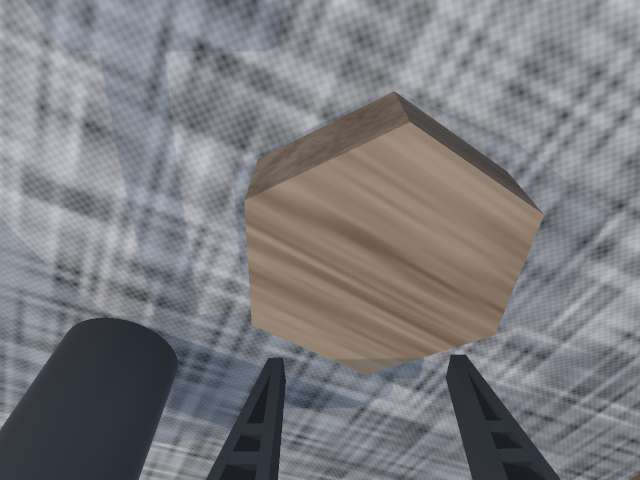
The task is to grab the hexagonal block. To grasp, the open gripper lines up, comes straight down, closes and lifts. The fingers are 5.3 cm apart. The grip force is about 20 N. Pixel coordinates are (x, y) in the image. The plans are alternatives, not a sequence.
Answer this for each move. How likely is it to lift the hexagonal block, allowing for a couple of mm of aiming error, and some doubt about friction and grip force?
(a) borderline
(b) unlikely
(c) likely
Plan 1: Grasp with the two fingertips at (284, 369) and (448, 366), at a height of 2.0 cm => b
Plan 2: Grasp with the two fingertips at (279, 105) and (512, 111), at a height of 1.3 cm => b
